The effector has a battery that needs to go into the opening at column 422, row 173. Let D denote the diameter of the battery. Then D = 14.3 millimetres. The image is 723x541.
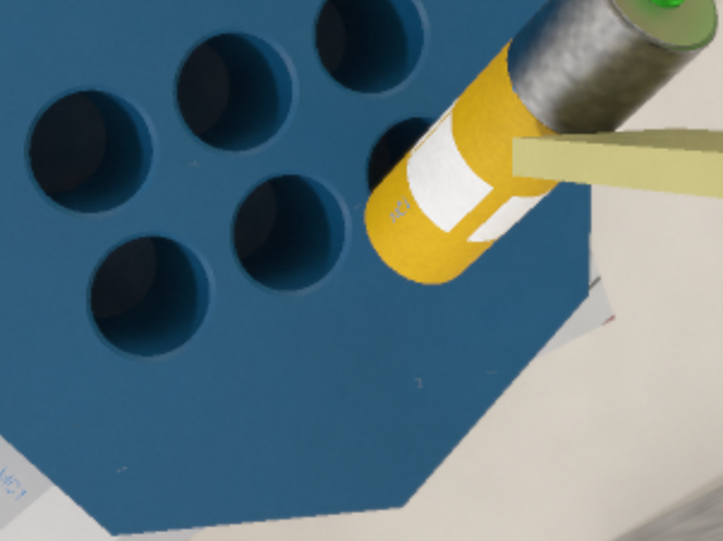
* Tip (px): [417, 231]
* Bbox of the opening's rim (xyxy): [369, 117, 474, 230]
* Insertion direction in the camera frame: [-0.36, -0.05, 0.93]
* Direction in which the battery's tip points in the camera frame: [-0.44, 0.51, 0.74]
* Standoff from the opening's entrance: 14.9 mm
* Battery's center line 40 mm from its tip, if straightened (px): [578, 277]
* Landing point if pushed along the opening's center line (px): [373, 219]

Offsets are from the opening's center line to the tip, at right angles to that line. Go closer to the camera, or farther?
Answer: Farther.

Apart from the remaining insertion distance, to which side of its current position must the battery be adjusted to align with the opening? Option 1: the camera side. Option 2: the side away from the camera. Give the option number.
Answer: 2

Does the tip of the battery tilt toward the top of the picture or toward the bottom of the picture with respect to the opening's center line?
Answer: Down

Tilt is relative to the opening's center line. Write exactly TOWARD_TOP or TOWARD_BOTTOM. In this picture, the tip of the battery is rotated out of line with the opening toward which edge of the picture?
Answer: TOWARD_BOTTOM

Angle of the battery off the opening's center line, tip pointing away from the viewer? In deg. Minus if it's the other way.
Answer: -1.2
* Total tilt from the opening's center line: 34.7°
